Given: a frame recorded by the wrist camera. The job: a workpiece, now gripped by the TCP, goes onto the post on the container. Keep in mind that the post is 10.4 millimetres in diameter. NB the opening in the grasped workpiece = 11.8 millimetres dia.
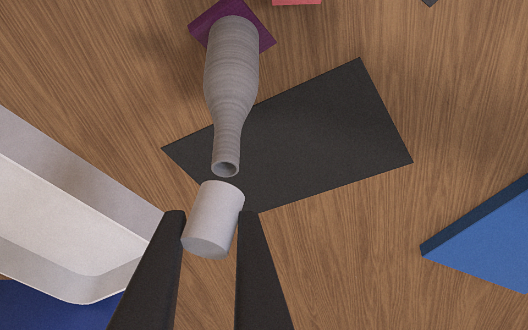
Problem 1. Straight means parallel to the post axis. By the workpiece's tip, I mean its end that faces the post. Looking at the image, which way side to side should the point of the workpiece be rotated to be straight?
Left

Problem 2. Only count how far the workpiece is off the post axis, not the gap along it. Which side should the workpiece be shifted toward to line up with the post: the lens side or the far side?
the far side

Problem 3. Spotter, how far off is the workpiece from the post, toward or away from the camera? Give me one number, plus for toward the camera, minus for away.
+2.8 mm

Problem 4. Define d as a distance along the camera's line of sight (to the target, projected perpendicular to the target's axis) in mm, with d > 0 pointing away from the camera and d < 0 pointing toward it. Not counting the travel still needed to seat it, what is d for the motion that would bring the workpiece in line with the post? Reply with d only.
2.8

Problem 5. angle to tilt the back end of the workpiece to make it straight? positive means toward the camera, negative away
+6.1°

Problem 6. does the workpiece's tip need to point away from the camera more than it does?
yes
